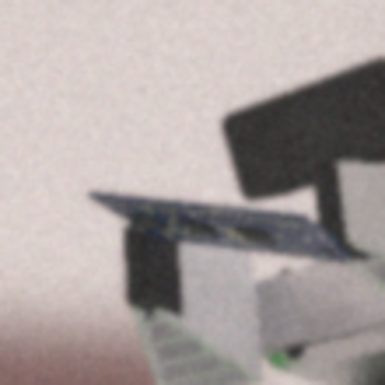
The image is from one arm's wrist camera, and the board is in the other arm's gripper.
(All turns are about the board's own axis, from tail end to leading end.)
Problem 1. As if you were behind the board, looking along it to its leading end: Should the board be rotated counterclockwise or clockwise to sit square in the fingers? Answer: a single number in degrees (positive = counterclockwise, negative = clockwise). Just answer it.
-21
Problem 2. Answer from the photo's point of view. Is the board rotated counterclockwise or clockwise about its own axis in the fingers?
Clockwise
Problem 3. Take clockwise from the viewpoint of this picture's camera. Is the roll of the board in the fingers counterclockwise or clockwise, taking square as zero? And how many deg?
Clockwise, 21 degrees
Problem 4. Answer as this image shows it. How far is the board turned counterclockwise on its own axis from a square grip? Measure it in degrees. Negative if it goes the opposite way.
-21
